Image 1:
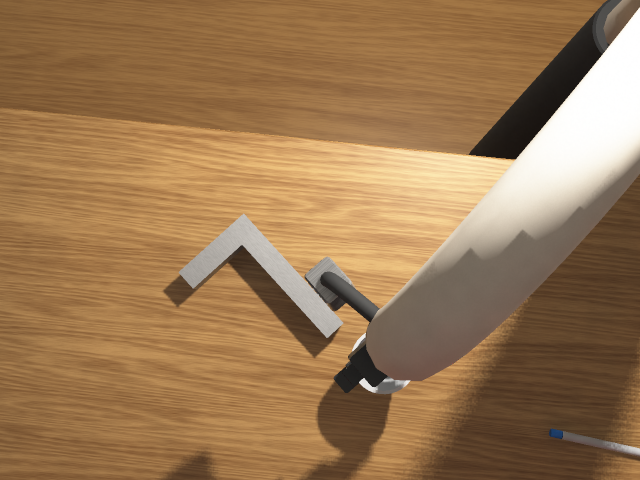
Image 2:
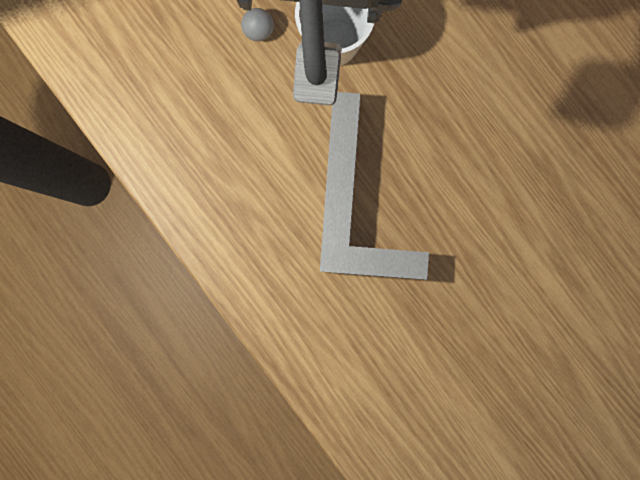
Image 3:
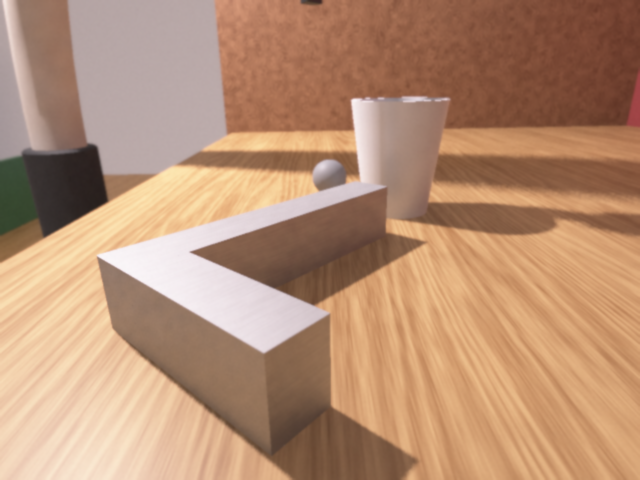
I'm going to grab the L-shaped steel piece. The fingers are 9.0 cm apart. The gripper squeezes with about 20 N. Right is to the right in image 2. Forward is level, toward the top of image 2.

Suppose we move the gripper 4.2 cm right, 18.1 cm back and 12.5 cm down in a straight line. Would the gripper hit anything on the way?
Yes.
